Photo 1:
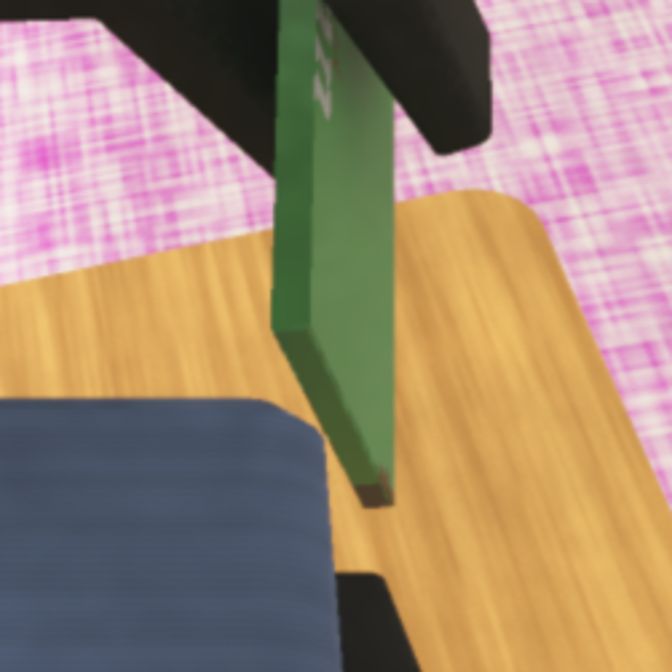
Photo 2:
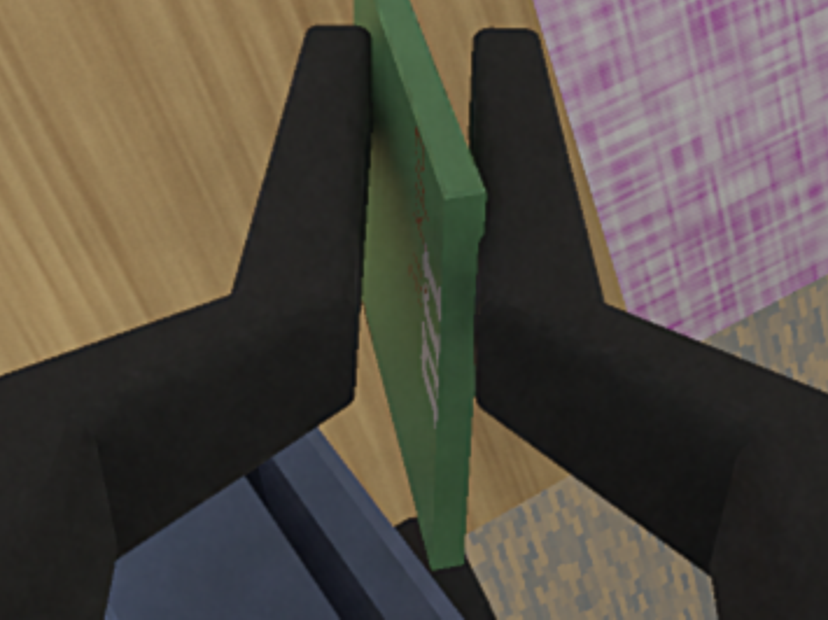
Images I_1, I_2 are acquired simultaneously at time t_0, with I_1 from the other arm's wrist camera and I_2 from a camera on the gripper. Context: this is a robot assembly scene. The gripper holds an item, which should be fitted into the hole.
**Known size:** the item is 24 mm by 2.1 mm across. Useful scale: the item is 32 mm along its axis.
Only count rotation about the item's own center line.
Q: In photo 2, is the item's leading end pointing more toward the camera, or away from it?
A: Away
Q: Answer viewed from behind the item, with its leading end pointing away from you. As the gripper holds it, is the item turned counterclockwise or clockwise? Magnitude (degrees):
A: Counterclockwise, 14°
